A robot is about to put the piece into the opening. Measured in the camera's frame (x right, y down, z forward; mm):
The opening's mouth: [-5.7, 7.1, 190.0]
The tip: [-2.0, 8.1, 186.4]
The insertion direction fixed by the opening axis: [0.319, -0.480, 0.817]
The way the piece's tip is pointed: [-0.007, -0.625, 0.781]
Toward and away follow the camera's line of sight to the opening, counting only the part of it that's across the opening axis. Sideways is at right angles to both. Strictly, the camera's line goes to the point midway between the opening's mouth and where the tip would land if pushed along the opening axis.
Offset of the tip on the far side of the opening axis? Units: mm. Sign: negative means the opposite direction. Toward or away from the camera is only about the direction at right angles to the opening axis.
-3.1
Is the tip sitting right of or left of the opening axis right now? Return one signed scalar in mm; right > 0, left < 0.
3.8
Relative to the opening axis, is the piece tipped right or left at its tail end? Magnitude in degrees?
21° right
